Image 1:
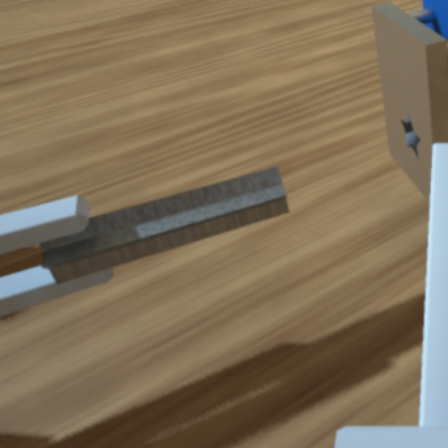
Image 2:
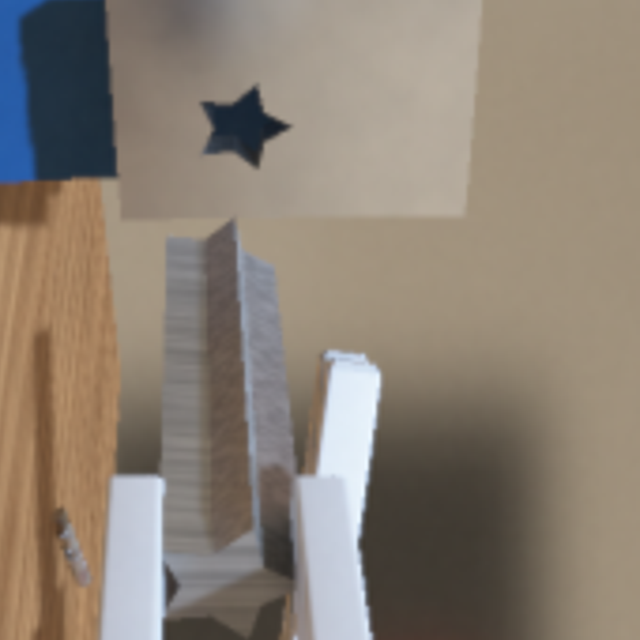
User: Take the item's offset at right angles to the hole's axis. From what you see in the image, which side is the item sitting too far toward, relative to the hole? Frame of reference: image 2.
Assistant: The left

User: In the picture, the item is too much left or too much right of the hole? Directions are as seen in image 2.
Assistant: Too much left
